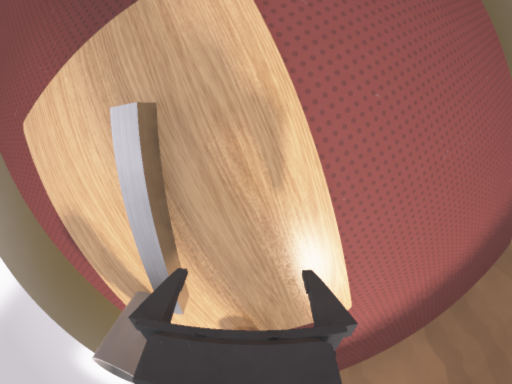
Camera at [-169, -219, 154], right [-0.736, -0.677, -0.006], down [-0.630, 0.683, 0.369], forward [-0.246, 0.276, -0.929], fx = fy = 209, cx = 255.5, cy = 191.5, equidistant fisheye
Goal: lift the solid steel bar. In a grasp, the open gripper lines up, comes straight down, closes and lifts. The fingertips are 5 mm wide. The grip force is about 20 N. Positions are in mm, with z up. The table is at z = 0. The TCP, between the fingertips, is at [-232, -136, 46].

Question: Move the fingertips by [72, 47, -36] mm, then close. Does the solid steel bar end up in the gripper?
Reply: Yes.

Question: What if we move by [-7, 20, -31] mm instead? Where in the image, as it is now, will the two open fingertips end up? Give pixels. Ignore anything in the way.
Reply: [191, 263] and [283, 264]

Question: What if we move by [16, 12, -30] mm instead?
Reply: [175, 243] and [271, 245]

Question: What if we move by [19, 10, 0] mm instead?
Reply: [160, 262] and [272, 267]

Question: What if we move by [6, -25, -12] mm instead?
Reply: [203, 237] and [319, 236]

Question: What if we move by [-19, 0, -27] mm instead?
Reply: [214, 261] and [310, 260]

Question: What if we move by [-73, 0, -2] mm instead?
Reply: [260, 311] and [350, 303]

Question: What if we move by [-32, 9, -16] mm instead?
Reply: [219, 282] and [314, 281]
